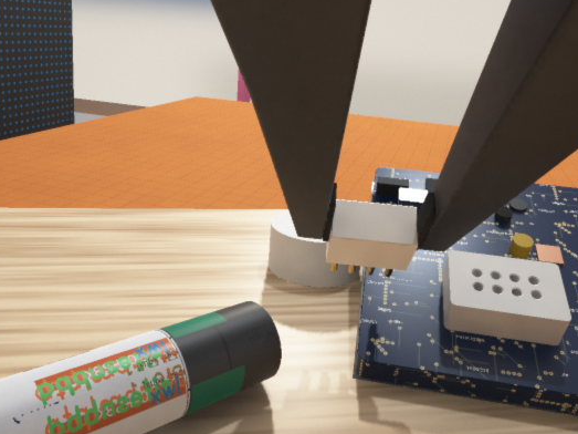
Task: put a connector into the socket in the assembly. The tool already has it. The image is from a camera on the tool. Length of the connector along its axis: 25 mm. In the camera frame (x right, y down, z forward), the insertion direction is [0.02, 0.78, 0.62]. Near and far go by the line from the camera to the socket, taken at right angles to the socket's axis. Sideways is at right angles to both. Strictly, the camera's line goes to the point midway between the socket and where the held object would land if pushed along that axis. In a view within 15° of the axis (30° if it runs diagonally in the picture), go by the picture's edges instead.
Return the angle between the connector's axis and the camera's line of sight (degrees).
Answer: 25.9
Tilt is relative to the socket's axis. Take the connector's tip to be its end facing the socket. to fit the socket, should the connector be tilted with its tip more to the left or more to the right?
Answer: right
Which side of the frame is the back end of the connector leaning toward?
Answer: Right
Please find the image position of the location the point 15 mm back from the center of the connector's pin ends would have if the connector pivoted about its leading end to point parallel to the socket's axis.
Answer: [365, 224]
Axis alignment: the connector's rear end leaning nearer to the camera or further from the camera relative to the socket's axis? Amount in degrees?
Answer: 16.4° nearer
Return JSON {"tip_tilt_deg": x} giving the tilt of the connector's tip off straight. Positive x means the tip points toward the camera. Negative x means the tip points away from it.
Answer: {"tip_tilt_deg": -16.4}
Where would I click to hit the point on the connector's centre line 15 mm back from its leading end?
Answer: [368, 239]
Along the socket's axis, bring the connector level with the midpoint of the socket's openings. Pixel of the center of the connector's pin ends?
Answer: [360, 267]
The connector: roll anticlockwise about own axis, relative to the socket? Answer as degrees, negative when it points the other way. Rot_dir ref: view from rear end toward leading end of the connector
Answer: 5.2
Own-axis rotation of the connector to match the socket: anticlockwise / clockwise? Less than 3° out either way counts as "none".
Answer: clockwise
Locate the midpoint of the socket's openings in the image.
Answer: [506, 283]
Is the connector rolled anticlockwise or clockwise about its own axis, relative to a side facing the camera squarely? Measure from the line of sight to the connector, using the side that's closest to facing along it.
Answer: anticlockwise
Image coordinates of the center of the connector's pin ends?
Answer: [360, 262]
